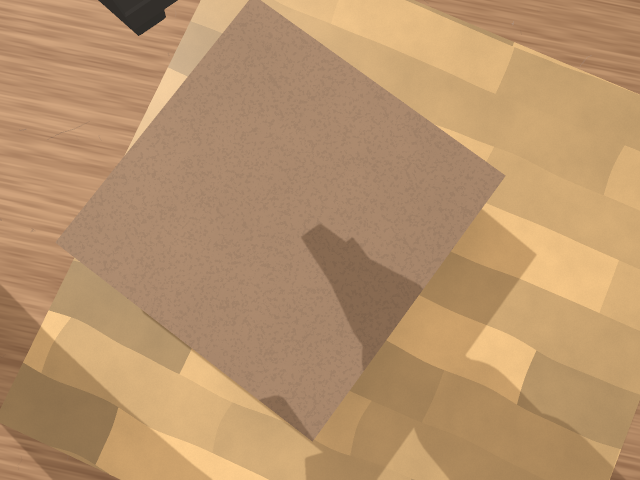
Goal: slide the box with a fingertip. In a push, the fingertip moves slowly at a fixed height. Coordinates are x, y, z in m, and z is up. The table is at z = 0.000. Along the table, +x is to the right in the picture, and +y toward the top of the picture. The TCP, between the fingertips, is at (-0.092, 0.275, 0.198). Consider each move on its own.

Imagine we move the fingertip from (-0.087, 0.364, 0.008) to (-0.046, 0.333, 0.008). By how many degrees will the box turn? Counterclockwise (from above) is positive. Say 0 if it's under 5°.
-14

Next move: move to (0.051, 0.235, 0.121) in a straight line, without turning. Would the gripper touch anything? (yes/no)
no

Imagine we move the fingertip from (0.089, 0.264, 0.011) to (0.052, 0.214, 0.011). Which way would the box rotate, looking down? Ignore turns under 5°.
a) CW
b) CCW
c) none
a

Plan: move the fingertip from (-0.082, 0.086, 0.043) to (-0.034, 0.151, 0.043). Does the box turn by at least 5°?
Yes.

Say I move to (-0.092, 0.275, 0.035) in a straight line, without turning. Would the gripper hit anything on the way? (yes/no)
yes

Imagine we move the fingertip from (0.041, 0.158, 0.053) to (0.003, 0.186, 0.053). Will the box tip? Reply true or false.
false
